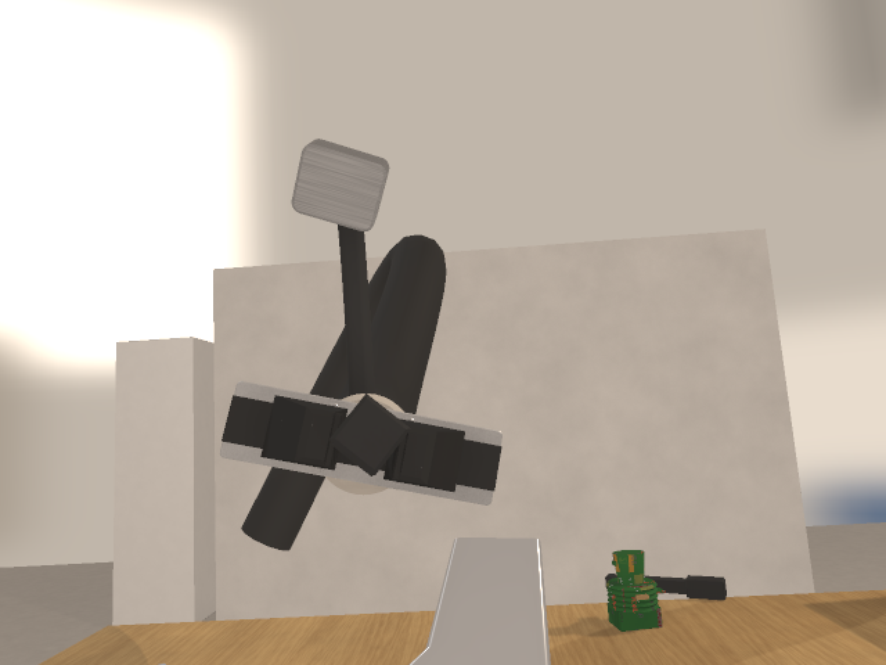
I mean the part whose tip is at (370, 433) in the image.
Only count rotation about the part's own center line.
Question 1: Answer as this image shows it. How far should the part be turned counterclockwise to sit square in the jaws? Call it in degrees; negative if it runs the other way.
27
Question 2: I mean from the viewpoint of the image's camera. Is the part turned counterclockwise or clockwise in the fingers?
Clockwise
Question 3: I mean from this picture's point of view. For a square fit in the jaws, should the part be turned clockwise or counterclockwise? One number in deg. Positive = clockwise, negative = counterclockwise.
-27
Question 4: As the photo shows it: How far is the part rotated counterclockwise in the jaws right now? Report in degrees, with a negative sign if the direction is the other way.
-27
